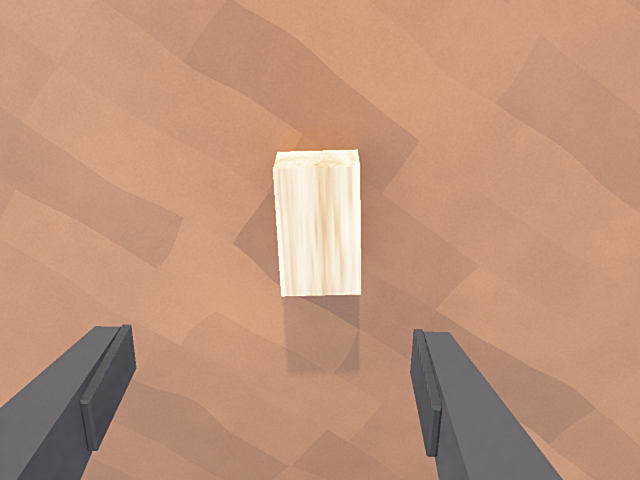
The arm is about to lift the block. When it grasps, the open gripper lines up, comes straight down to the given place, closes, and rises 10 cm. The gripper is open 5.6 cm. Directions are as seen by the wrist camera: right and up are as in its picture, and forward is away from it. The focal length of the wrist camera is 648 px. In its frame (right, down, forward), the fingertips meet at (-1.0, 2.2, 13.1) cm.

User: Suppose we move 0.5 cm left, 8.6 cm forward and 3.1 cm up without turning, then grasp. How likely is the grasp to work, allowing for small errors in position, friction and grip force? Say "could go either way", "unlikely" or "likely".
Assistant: could go either way
